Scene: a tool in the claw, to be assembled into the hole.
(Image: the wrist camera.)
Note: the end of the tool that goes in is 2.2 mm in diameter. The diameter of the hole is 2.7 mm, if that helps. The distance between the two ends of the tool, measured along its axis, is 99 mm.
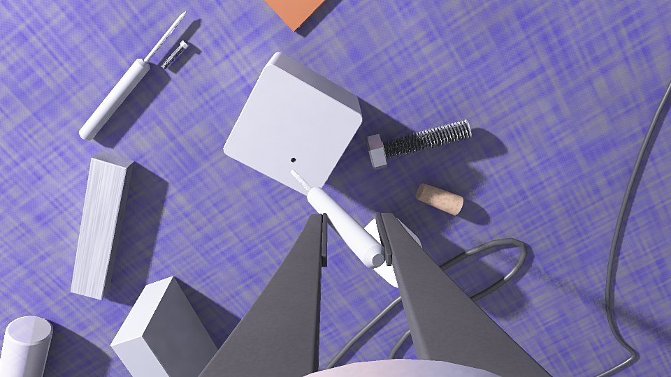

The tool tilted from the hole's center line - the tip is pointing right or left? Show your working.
Tip at [291, 169]
50 mm back along its center line: [325, 205]
If it were straight, that would be at [282, 215]
The difference has a component of 40.7 px right
At about 2.52 px/mm, that's 40.7 / 2.52 = 16.2 mm
Its tail end leans asin(16.2 / 50) = 19° that way, so its tip points left
So: left

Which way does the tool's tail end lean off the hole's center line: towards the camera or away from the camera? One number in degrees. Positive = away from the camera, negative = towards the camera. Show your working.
Tip at [291, 169]
50 mm back along its center line: [325, 205]
If it were straight, that would be at [282, 215]
The difference has a component of 14.4 px towards the camera
At about 2.27 px/mm, that's 14.4 / 2.27 = 6.3 mm
Its tail end leans asin(6.3 / 50) = 7° that way, so its tip points away from the camera
So: -7

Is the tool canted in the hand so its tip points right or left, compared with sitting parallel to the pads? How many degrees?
20° left

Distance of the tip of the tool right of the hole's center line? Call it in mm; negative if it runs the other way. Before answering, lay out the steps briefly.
Tip at [291, 169], hole at [293, 160]
Gap along the axis ≈ 16.7 mm
Pushed straight in, it lands at [293, 158]
Its miss has a component of 0.4 px left
Scale that way ≈ 1.92 px/mm
Offset = 0.4 / 1.92 = 0.2 mm
So: -0.2
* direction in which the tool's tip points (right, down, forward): [-0.36, -0.32, 0.88]
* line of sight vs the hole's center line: 20°
